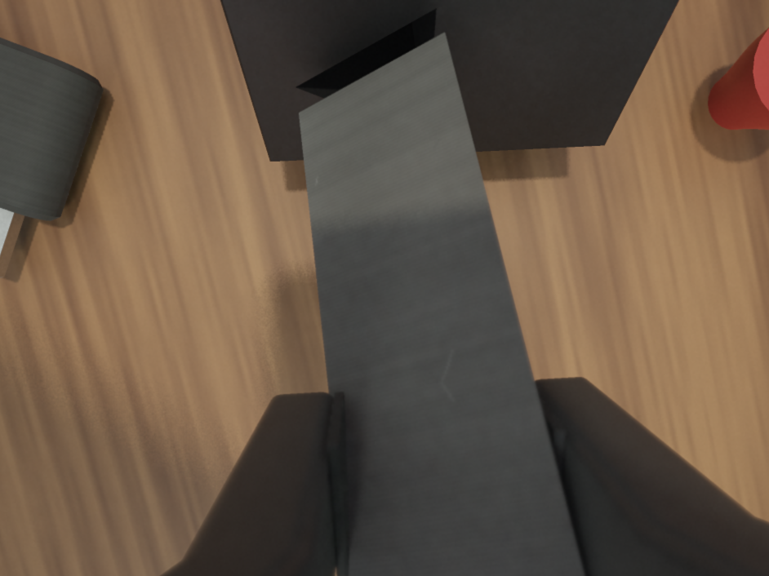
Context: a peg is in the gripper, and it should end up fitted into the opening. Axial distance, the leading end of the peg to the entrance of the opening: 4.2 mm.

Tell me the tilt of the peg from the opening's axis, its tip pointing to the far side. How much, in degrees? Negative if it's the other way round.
-5
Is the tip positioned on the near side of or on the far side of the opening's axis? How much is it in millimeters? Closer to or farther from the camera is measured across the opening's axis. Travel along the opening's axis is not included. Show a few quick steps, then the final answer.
Tip at (389, 97), opening at (385, 83)
Gap along the axis ≈ 4.2 mm
Pushed straight in, it lands at (388, 81)
Its miss has a component of 2.0 px to the near side
Scale that way ≈ 4.5 px/mm
Offset = 2.0 / 4.5 = 0.4 mm
Answer: Near side, 0.4 mm
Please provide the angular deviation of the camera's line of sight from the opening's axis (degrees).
41°
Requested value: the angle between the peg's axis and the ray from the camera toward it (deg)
48°
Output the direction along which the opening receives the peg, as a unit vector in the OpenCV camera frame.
[-0.07, -0.89, 0.45]
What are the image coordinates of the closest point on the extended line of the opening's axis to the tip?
(387, 100)
